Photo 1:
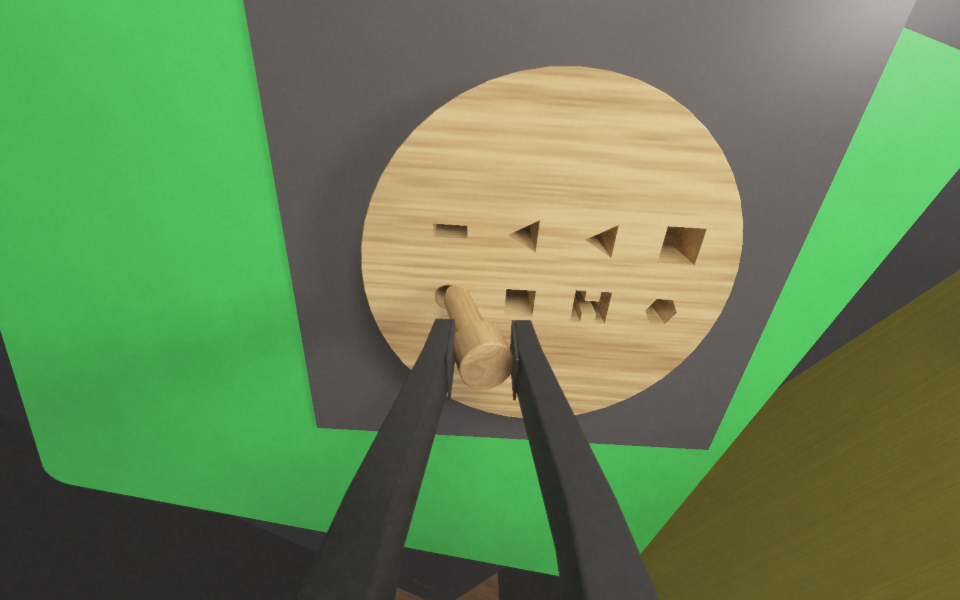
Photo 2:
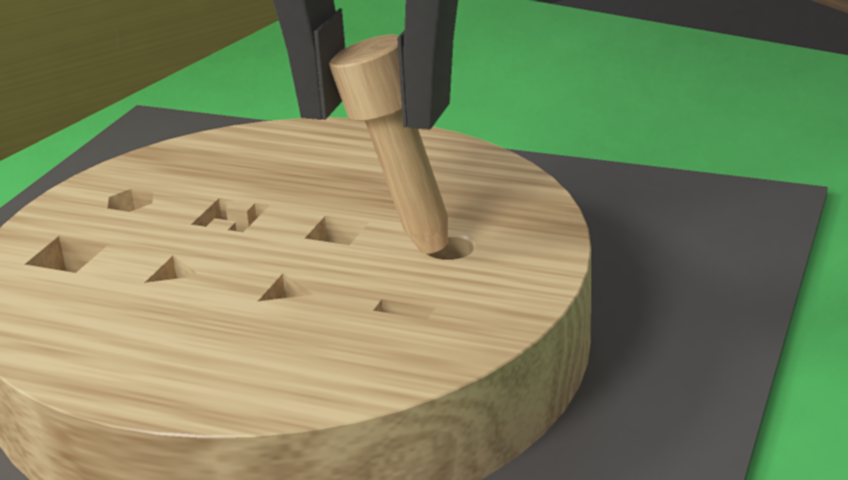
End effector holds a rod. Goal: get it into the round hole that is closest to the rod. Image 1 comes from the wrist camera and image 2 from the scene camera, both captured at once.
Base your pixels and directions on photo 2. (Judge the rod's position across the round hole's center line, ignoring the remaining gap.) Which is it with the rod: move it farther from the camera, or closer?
Move it farther from the camera, 3 mm.

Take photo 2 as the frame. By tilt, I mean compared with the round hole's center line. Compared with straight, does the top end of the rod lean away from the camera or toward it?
away

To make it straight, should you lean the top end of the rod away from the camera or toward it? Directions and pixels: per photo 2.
toward

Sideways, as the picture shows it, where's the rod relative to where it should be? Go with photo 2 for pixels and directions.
Too far left

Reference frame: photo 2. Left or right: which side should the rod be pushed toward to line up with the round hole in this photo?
right

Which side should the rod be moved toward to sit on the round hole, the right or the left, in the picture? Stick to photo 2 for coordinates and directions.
right

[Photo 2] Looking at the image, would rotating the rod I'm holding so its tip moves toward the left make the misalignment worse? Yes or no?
No
